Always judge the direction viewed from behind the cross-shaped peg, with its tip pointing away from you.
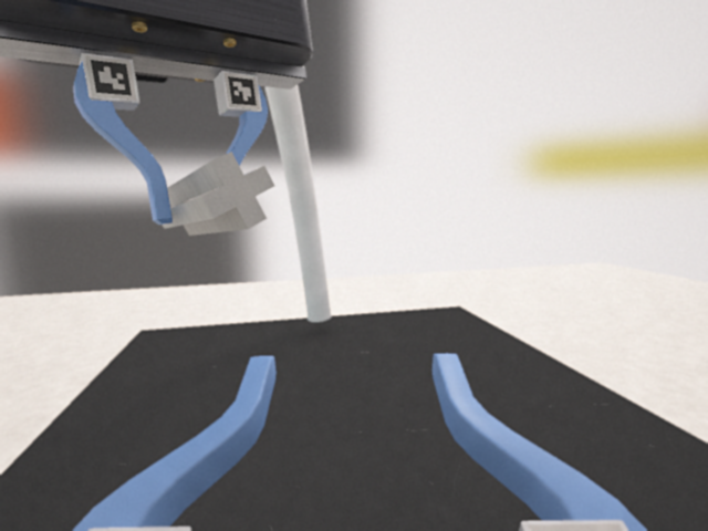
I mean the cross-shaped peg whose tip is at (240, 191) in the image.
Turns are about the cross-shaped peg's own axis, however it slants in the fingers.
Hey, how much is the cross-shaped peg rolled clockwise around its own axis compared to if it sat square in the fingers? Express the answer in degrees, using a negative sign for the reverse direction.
22
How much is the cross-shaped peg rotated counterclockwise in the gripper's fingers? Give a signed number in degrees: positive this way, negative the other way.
-22
